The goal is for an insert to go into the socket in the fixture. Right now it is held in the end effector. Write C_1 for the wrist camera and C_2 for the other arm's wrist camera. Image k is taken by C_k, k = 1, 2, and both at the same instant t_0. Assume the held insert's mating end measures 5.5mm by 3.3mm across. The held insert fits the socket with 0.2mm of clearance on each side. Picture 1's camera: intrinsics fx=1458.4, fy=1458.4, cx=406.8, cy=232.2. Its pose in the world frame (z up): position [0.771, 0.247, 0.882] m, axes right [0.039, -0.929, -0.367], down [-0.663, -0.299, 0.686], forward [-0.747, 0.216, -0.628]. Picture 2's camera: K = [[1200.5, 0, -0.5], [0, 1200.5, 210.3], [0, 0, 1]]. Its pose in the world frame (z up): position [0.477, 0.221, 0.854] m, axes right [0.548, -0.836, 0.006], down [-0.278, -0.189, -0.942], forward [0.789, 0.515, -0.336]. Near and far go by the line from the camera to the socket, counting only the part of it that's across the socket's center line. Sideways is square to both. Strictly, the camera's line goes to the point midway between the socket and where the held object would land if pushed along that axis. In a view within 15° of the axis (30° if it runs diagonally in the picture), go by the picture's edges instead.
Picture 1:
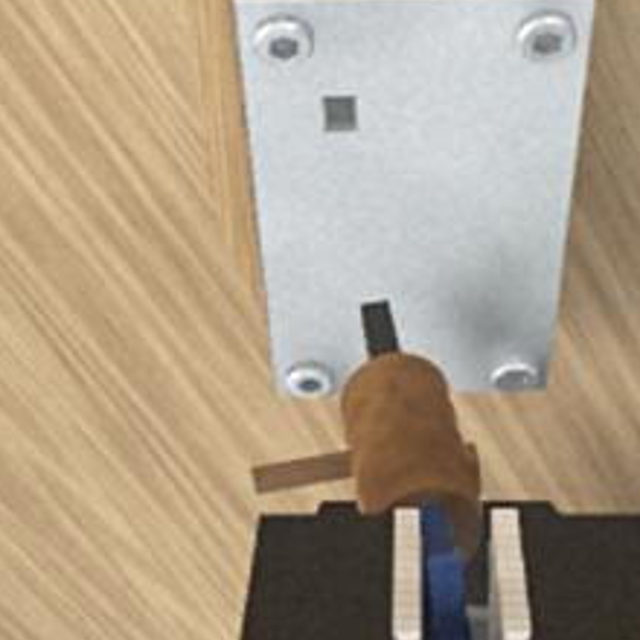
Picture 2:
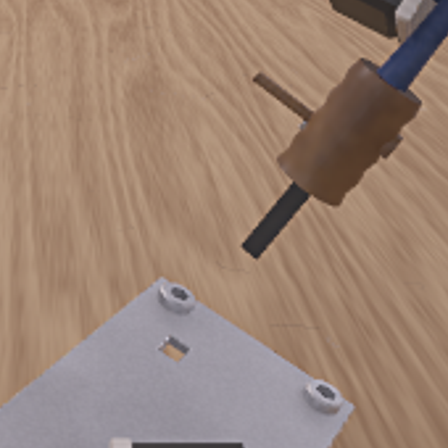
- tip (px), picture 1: [376, 319]
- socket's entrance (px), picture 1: [340, 115]
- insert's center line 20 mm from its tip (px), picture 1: [405, 444]
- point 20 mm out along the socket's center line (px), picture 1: [340, 237]
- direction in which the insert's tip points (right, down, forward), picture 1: [-0.16, -0.59, 0.79]
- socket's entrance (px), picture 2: [174, 348]
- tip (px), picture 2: [251, 249]
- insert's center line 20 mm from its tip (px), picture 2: [335, 148]
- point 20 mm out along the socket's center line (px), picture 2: [226, 256]
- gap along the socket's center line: 27 mm
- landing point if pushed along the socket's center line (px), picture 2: [178, 376]
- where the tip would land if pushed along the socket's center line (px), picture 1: [372, 152]

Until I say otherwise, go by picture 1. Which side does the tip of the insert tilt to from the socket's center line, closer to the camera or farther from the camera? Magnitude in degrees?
11° farther

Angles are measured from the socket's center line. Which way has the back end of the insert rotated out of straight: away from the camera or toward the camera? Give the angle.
Toward the camera, 11°

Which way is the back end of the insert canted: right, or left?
It's canted right.

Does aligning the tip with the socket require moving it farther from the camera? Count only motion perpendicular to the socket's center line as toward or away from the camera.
no

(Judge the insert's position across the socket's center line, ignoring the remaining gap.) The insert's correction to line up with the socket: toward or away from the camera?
Toward

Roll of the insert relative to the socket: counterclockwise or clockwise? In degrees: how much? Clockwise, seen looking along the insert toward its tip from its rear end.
4° counterclockwise

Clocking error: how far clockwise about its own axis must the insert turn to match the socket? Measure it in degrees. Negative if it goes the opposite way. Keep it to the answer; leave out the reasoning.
4
